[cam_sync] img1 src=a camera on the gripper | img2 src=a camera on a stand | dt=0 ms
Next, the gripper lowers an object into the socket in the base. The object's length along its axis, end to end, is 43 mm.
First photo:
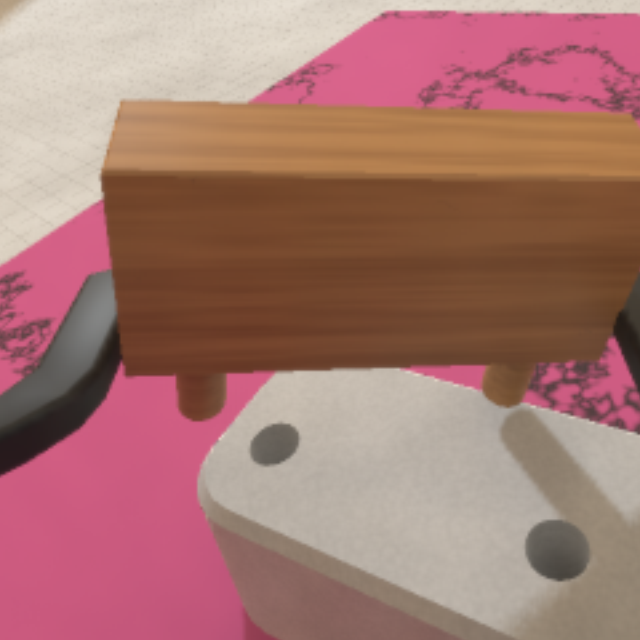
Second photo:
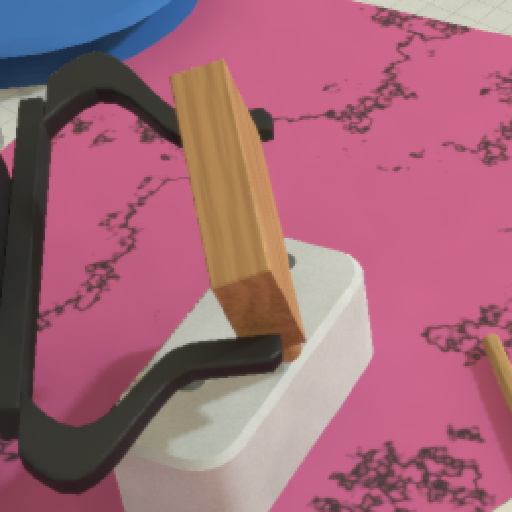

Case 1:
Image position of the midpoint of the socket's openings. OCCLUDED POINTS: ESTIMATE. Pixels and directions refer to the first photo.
(400, 490)
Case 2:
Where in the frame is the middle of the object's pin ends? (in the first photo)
(357, 396)
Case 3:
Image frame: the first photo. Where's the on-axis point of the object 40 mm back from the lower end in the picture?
(396, 161)
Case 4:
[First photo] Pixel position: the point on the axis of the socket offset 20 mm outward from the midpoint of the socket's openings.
(372, 375)
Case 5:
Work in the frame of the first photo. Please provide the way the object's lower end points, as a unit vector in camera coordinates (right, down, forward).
[-0.11, 0.82, 0.57]
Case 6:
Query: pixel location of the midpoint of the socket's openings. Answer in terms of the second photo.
(236, 318)
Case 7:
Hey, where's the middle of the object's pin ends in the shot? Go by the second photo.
(272, 275)
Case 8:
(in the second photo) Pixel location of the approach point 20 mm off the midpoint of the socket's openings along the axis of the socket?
(224, 250)
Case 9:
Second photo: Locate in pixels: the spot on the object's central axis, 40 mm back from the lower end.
(221, 175)
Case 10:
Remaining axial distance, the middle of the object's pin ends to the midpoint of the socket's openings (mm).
7.9 mm
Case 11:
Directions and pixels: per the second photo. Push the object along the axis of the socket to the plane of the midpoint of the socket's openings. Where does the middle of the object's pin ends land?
(276, 302)
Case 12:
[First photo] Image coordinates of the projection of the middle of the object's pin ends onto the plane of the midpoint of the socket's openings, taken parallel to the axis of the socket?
(367, 437)
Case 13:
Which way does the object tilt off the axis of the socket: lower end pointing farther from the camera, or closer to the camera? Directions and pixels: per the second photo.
farther
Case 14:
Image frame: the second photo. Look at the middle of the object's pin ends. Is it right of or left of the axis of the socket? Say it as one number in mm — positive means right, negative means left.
9.4
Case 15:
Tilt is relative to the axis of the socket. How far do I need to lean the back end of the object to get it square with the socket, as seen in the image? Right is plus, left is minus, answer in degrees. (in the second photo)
10°
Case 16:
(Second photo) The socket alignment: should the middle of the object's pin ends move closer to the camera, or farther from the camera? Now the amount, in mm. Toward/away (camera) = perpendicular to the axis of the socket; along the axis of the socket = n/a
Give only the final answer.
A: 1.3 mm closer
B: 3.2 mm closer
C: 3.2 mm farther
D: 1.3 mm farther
B
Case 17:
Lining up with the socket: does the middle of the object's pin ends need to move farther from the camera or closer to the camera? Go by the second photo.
closer
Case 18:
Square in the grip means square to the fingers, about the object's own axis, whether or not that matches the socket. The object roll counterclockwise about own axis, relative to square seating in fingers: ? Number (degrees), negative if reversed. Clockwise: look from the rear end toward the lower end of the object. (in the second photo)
7
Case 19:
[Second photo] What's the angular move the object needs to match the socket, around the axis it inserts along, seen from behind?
36 degrees clockwise
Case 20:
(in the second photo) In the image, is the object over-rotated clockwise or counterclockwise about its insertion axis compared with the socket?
counterclockwise
